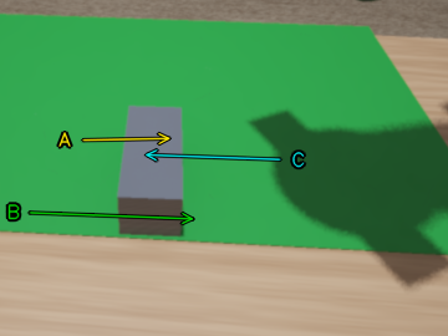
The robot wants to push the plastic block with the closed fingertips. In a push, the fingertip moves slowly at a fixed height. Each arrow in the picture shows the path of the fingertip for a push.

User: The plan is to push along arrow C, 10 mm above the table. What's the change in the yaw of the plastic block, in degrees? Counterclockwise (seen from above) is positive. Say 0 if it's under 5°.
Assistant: 37

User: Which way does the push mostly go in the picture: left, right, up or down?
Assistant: left

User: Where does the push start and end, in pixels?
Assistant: From [280, 159] to [146, 154]
